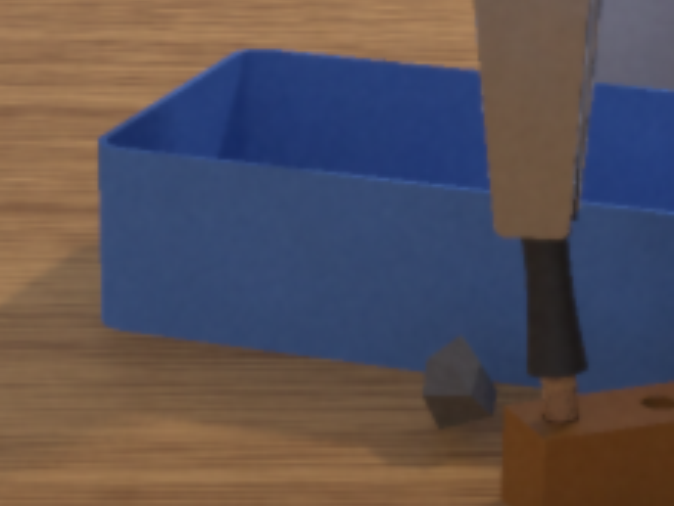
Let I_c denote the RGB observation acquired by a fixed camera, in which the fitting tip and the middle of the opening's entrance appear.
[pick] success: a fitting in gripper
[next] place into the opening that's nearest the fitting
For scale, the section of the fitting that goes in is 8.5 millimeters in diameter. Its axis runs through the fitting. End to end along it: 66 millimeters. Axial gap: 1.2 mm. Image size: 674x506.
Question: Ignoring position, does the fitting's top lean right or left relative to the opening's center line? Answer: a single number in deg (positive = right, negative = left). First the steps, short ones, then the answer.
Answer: Bottom at (562,416)
30 mm back along its center line: (550,298)
If it were straight, that would be at (567,300)
The difference has a component of 17.1 px left
At about 4.16 px/mm, that's 17.1 / 4.16 = 4.1 mm
Its top leans asin(4.1 / 30) = 8° that way, so its bottom points right
=> -8
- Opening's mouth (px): (560,416)
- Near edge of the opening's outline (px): (560,423)
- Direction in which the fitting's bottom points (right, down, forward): [0.11, 0.95, 0.28]
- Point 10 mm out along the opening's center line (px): (562,378)
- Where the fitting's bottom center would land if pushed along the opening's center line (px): (562,420)
